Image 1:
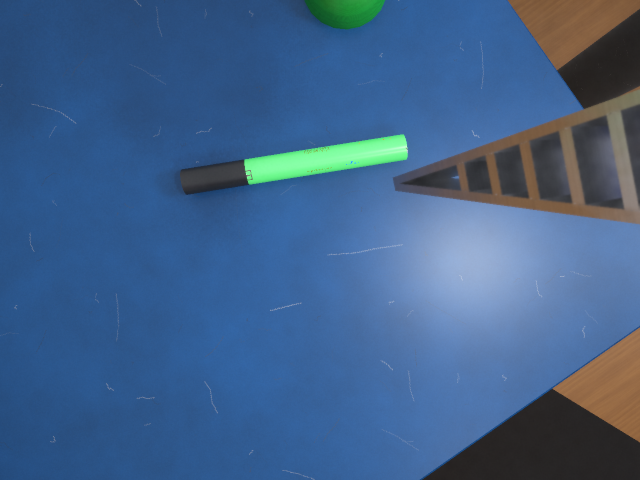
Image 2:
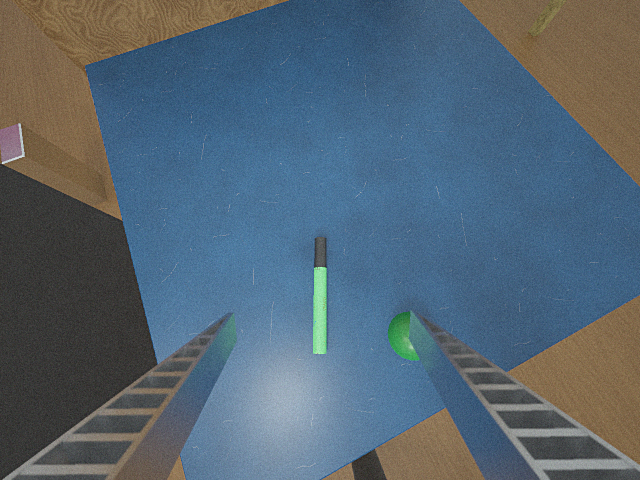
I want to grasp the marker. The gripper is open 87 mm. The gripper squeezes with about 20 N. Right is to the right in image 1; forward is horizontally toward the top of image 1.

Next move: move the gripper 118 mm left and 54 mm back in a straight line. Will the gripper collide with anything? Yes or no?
No
